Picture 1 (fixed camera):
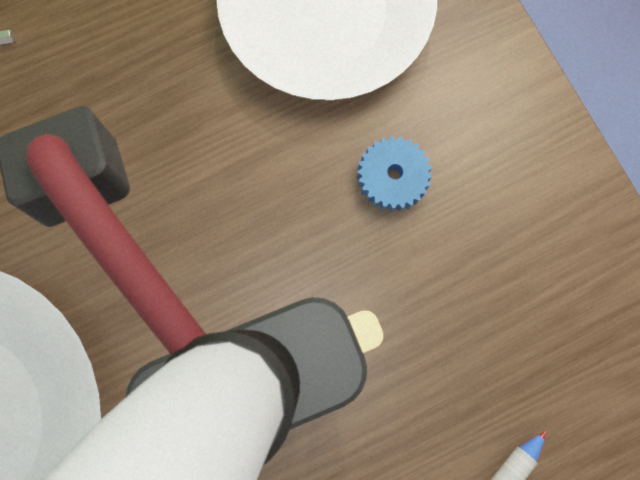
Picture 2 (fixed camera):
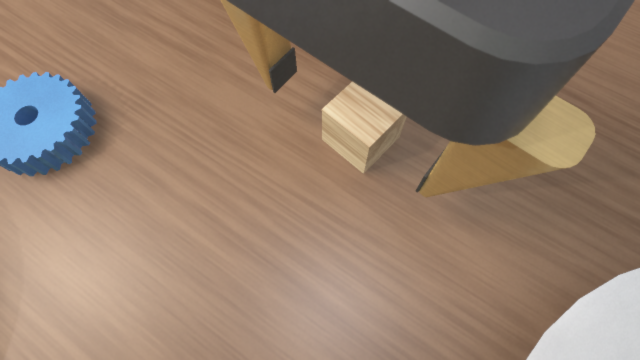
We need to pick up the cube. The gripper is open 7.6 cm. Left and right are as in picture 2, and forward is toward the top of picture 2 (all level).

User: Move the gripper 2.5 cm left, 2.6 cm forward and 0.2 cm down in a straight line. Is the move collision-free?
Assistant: No
